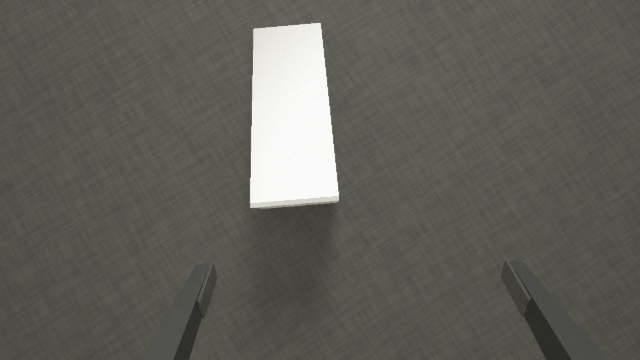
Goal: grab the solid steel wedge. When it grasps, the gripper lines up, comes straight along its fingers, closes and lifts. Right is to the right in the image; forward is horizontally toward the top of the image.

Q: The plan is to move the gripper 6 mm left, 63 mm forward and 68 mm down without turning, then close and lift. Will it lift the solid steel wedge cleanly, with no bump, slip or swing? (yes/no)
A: yes
